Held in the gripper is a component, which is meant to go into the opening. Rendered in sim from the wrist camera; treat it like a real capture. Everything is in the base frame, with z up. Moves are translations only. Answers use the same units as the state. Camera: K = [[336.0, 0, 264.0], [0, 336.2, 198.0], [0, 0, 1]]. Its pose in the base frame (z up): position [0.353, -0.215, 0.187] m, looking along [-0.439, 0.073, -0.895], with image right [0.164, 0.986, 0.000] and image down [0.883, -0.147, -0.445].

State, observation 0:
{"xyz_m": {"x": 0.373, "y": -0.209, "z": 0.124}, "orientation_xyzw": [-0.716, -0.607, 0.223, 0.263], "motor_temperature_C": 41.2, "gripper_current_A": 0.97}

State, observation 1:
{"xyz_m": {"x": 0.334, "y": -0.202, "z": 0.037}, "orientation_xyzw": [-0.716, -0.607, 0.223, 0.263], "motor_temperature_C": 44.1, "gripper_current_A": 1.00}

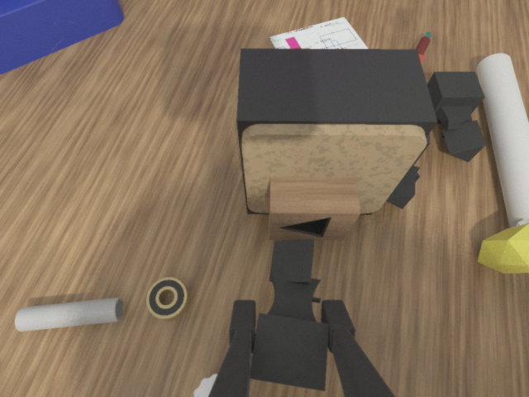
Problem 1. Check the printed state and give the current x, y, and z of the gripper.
{"x": 0.334, "y": -0.202, "z": 0.037}
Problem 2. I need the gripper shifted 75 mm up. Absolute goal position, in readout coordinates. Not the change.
{"x": 0.334, "y": -0.202, "z": 0.112}
